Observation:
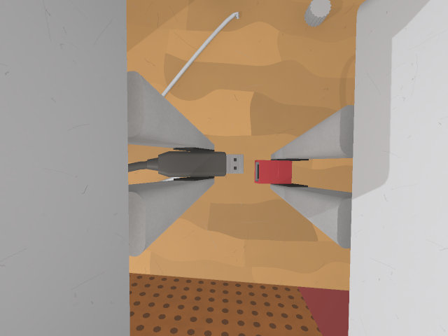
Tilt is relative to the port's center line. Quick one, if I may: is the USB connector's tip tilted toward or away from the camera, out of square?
Toward
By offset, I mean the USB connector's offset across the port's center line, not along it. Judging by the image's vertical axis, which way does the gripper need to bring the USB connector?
Down
